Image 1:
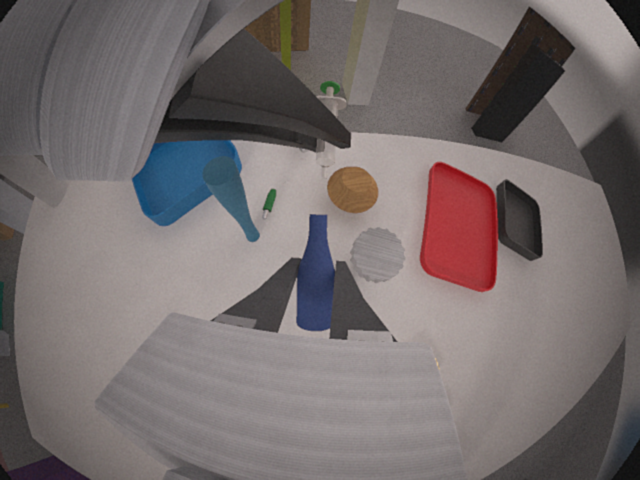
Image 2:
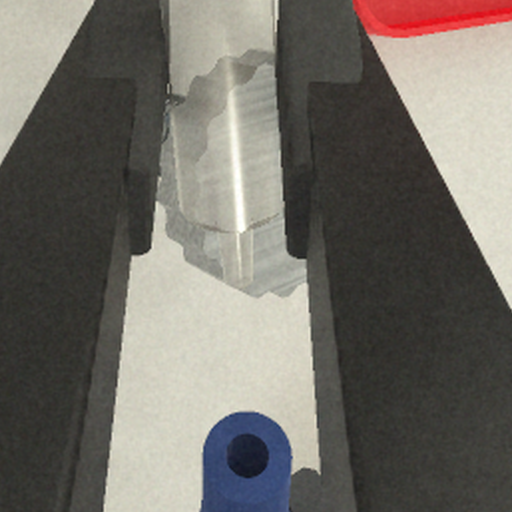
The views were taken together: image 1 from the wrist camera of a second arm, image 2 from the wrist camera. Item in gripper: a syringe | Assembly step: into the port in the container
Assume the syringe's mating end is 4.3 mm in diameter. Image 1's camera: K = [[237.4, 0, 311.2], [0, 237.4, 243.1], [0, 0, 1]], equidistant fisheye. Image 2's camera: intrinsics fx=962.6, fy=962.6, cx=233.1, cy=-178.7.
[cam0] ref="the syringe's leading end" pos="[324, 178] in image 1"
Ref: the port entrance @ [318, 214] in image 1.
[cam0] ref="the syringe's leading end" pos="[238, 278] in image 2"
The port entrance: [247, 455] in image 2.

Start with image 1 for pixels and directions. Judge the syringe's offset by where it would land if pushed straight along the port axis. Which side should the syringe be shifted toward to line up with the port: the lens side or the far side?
the lens side
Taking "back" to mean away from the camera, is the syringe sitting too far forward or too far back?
too far back
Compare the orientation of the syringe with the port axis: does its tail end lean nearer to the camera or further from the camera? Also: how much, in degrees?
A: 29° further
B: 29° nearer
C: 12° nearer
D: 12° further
D
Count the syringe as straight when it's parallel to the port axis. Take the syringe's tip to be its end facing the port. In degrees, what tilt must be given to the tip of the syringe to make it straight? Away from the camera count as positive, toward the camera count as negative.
+12°
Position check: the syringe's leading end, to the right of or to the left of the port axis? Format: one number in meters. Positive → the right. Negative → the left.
0.003
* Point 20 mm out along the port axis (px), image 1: [319, 181]
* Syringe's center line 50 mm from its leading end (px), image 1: [328, 113]
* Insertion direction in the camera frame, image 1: [-0.03, 0.99, 0.13]
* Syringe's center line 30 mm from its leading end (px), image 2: [221, 47]
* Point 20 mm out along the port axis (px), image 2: [252, 347]
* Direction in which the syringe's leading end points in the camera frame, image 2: [0.07, 0.96, 0.26]
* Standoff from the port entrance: 0.023 m
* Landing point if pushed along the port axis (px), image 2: [234, 401]
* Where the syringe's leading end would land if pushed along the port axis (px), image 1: [323, 214]
